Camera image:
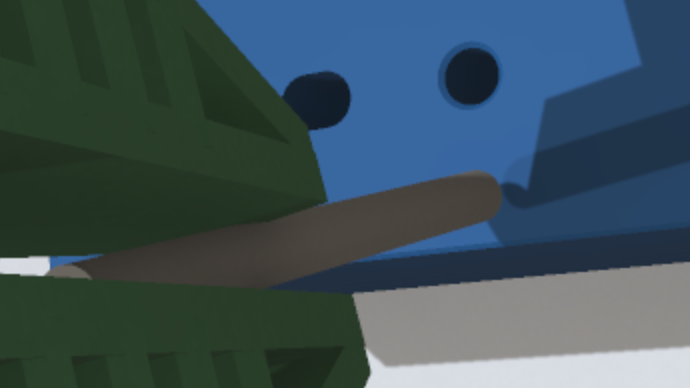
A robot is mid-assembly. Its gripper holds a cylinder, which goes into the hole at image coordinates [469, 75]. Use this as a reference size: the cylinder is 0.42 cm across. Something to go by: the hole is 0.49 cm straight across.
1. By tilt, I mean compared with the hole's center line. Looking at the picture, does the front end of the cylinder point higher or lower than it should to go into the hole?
higher

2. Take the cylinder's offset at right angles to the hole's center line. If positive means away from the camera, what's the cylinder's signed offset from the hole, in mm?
-5.2 mm

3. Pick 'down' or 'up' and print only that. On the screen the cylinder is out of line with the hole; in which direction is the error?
down

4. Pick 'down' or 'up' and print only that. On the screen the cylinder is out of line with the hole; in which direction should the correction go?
up

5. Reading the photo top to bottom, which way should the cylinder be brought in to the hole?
Toward the top
